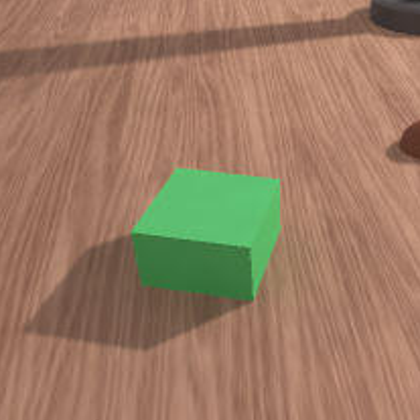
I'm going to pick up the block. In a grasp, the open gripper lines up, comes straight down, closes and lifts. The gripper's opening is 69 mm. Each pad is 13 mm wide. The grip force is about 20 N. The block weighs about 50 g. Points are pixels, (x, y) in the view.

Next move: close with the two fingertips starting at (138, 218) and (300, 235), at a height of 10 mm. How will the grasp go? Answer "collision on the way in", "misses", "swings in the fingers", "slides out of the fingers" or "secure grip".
secure grip
